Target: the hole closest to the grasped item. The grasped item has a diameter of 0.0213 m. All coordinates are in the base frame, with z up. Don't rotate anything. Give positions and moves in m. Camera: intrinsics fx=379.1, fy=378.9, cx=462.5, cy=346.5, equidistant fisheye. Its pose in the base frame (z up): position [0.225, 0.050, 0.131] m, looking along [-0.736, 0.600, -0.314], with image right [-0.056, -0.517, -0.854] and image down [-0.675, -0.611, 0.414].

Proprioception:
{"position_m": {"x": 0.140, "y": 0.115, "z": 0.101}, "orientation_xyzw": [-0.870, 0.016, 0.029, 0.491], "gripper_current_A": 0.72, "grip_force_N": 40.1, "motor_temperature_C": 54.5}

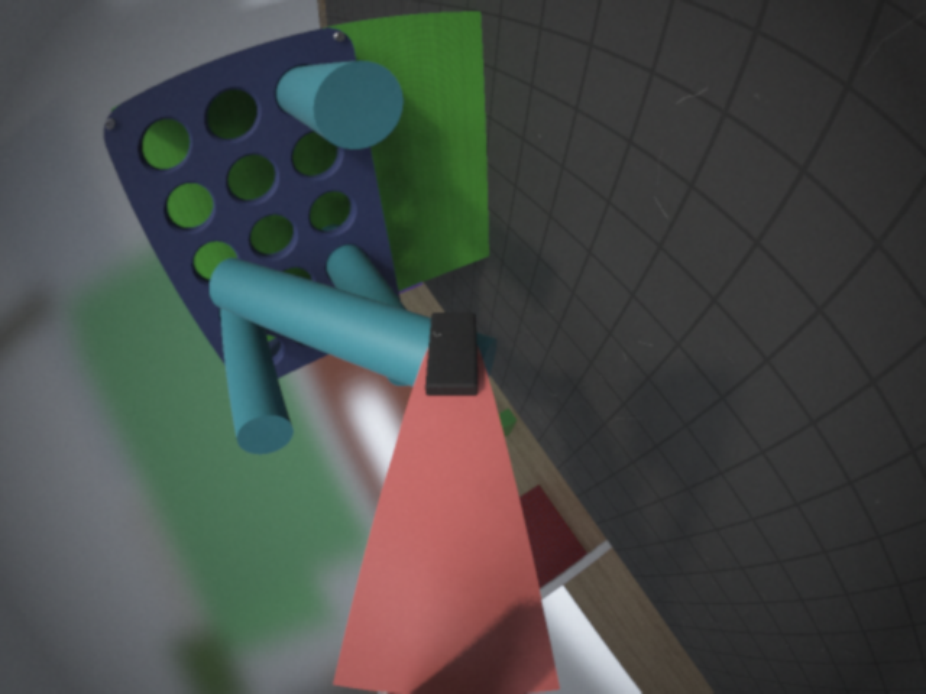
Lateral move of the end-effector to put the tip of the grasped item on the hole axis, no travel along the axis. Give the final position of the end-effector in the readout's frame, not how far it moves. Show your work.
Now at {"x": 0.140, "y": 0.115, "z": 0.101}
Move by {"x": 0.001, "y": 0.000, "z": 0.006}
x: 0.140 + 0.001 = 0.141
y: 0.115 + 0.000 = 0.115
z: 0.101 + 0.006 = 0.107
Answer: {"x": 0.141, "y": 0.115, "z": 0.107}
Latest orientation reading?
[-0.870, 0.016, 0.029, 0.491]
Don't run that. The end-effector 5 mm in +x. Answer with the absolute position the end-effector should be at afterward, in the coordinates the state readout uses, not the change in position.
{"x": 0.145, "y": 0.115, "z": 0.101}
